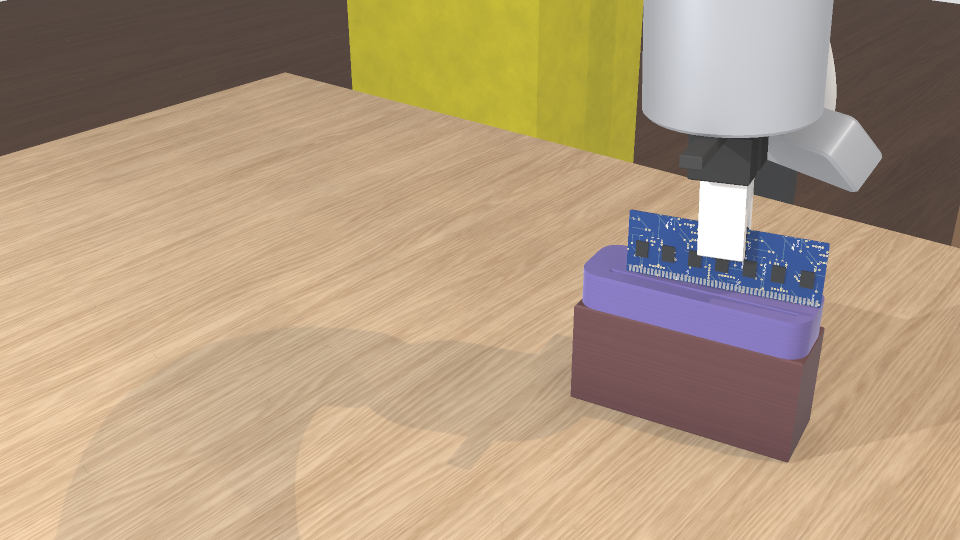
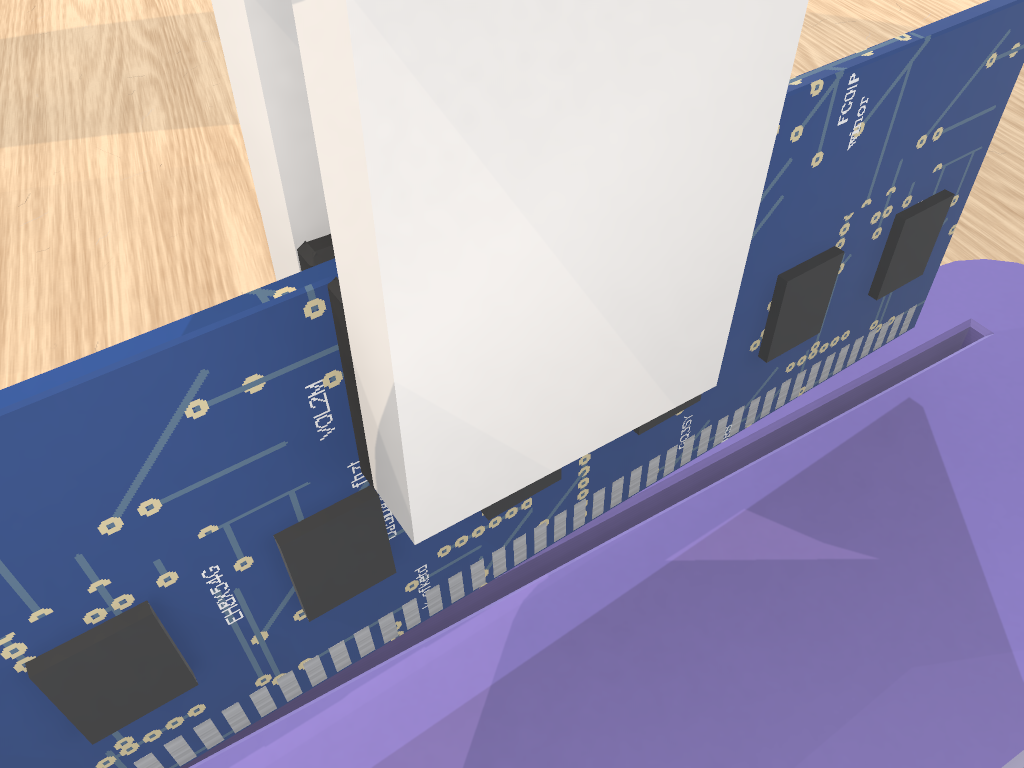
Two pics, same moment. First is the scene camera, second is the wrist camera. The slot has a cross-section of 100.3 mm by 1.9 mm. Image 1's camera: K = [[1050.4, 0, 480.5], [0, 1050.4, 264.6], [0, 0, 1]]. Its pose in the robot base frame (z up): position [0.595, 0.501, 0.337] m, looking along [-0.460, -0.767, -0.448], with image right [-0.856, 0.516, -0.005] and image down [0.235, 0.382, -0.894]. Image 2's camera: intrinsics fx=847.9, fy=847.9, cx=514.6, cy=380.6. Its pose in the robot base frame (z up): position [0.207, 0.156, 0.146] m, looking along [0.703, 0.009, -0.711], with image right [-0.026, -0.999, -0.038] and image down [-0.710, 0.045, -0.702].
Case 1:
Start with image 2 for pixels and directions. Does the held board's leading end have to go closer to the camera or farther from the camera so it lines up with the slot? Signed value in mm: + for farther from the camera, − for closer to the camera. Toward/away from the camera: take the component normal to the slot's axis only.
6.0
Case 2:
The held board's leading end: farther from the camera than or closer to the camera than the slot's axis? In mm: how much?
6.0 mm closer
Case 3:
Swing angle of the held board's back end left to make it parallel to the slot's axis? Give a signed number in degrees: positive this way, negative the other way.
1
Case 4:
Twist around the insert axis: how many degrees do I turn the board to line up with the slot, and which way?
4°, clockwise
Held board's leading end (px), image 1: (720, 288)
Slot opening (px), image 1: (700, 291)
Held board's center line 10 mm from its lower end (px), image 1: (721, 270)
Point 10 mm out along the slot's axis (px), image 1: (702, 274)
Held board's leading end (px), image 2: (515, 558)
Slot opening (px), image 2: (605, 527)
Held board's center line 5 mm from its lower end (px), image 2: (513, 522)
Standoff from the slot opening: 4.2 mm
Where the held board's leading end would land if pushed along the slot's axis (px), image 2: (516, 584)
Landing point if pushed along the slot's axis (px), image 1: (719, 295)
